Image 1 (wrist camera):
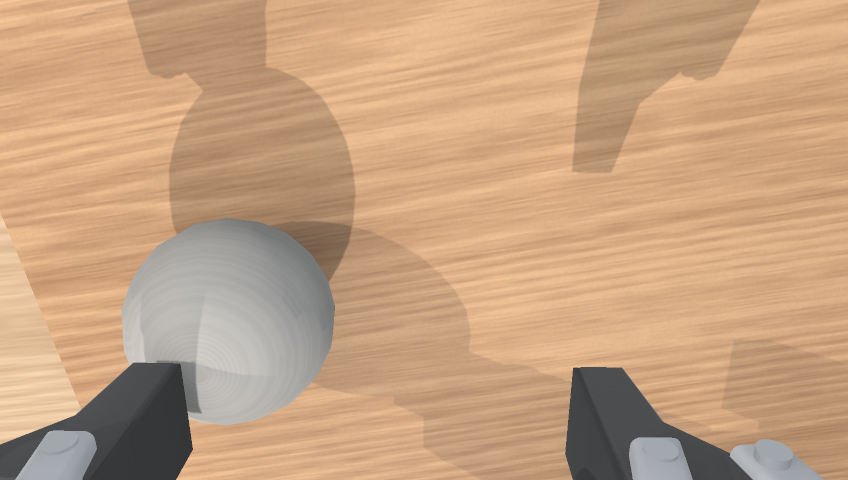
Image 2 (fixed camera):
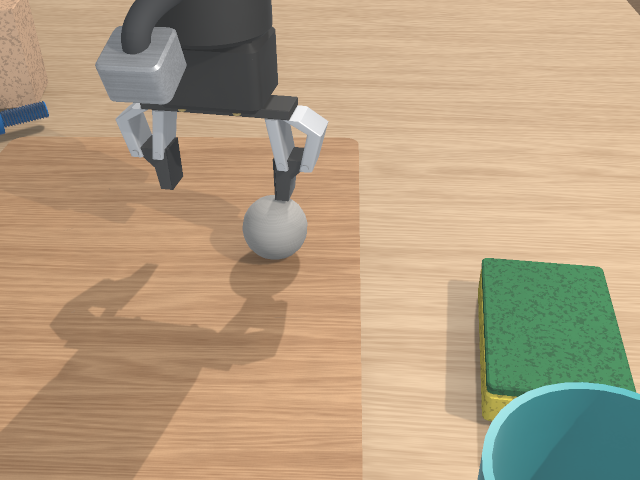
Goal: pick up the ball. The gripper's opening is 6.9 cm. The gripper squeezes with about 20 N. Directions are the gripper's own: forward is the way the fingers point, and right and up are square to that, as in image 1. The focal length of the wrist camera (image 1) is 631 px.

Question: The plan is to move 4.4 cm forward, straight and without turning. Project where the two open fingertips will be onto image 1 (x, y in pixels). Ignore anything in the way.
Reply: (253, 303) and (533, 305)

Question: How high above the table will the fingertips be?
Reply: 0.0 cm

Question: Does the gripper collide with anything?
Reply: Yes.
